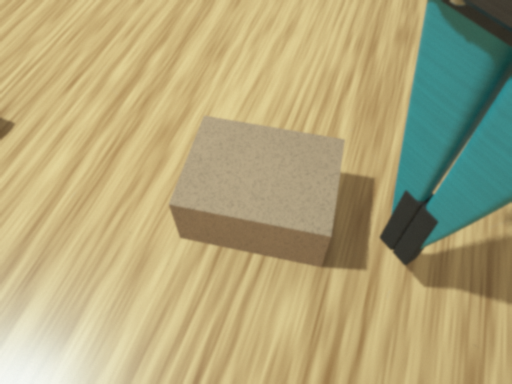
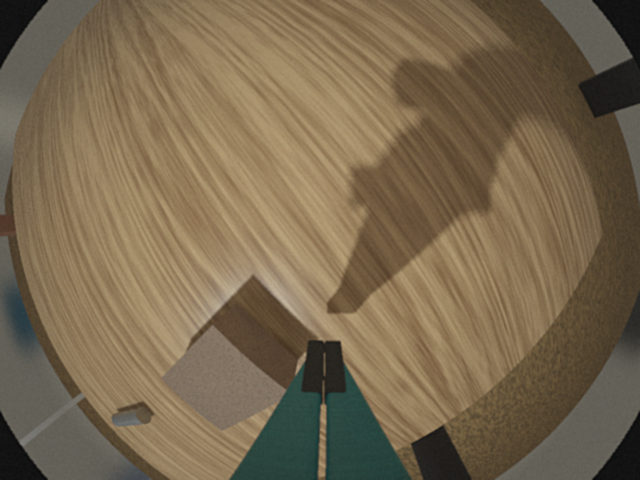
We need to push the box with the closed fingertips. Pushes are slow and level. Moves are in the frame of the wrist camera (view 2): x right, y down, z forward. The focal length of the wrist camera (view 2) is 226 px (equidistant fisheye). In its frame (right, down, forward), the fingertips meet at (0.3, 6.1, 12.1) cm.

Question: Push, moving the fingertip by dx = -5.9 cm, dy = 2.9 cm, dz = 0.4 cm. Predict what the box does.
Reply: It slides along with almost no turn.

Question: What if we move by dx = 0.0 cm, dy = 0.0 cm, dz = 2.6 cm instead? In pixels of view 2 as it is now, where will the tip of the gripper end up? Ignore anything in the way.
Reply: (323, 329)

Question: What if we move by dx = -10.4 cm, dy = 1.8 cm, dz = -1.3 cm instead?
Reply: (164, 362)
